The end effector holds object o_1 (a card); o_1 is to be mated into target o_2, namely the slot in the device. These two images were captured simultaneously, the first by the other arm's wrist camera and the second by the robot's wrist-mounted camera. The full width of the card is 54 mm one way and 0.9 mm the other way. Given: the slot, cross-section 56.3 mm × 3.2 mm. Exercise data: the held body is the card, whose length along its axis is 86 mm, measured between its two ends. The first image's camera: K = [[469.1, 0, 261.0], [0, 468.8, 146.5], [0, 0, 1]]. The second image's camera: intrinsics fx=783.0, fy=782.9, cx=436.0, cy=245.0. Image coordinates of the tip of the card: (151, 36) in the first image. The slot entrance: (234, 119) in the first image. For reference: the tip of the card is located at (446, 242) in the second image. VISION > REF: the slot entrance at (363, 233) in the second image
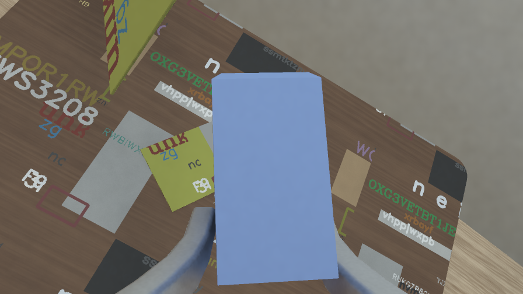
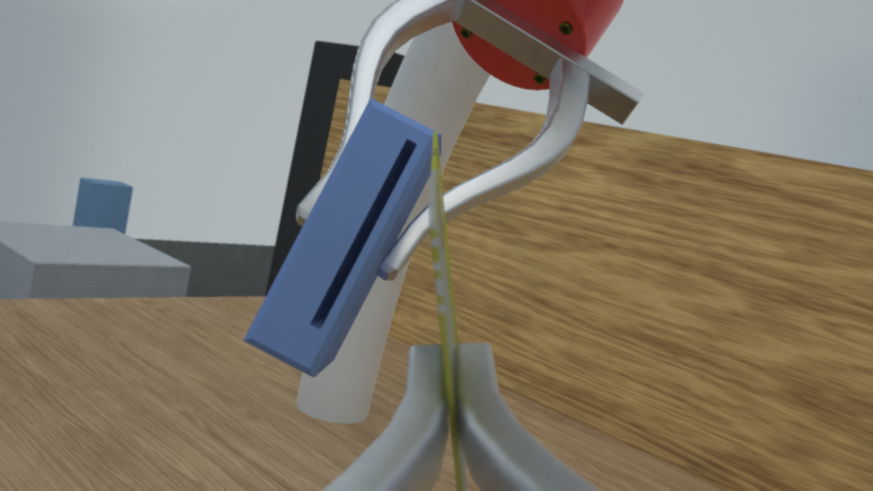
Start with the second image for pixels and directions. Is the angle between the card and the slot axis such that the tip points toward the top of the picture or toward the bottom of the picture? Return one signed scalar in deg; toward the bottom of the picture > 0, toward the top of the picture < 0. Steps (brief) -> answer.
Tip at (446, 242)
50 mm back along its center line: (448, 316)
If it were straight, that would be at (447, 234)
The difference has a component of 81.4 px toward the bottom of the picture
At about 5.57 px/mm, that's 81.4 / 5.57 = 14.6 mm
Its back end leans asin(14.6 / 50) = 17° that way, so its tip points toward the top of the picture
=> -17

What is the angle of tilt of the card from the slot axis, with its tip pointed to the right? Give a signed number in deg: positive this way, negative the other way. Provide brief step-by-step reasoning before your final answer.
Tip at (446, 242)
50 mm back along its center line: (448, 316)
If it were straight, that would be at (447, 234)
The difference has a component of 1.2 px to the right
At about 5.57 px/mm, that's 1.2 / 5.57 = 0.2 mm
Its back end leans asin(0.2 / 50) = 0° that way
=> 0

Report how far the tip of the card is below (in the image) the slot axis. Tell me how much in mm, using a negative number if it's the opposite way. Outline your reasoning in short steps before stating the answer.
Tip at (446, 242), slot at (363, 233)
Gap along the axis ≈ 20.5 mm
Pushed straight in, it lands at (445, 244)
Its miss has a component of 10.9 px toward the bottom of the picture
Scale that way ≈ 3.72 px/mm
Offset = 10.9 / 3.72 = 2.9 mm
=> 2.9

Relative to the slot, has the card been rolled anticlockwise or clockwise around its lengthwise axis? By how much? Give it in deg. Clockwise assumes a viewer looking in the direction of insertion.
33° anticlockwise

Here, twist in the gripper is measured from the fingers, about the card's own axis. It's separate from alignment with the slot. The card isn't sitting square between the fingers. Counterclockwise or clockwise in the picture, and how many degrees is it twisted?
Counterclockwise, 4°

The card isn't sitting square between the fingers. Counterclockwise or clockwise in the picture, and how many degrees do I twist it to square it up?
Clockwise, 4°
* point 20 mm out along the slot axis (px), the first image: (231, 50)
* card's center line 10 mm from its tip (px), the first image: (147, 7)
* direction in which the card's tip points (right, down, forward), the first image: [0.21, 0.86, -0.46]
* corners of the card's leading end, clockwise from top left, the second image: (433, 137), (437, 137), (457, 340), (454, 340)
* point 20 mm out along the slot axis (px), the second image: (355, 230)
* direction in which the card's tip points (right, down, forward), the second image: [0.00, -0.27, 0.96]
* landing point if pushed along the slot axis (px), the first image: (150, 112)

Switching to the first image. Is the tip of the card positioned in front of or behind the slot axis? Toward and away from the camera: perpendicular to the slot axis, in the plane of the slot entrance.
in front

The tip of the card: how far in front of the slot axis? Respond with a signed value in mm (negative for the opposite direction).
6.8
